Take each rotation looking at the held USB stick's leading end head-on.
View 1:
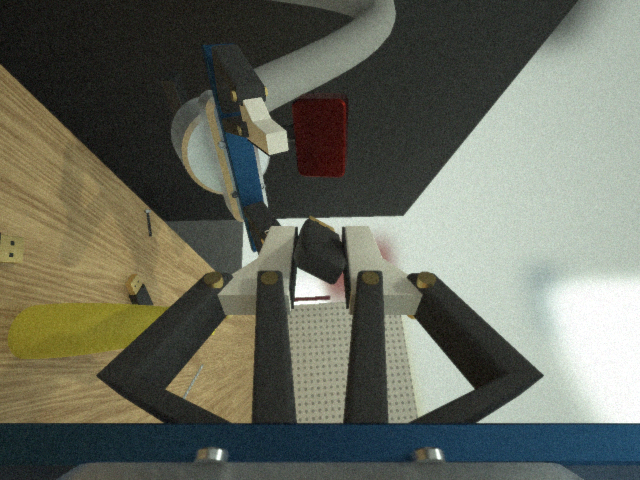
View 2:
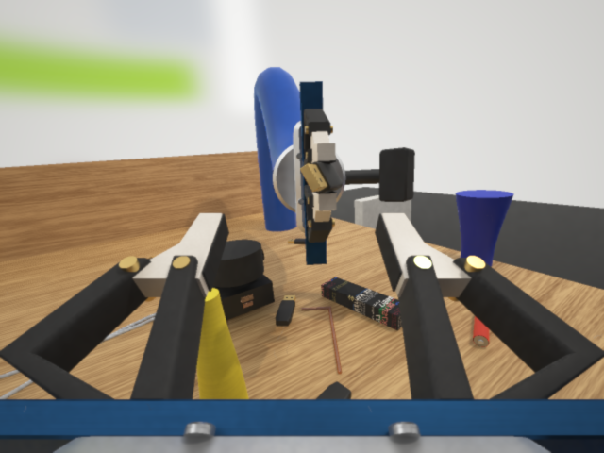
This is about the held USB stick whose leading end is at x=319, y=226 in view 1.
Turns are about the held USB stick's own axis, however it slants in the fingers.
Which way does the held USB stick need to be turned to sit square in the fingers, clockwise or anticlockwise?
clockwise
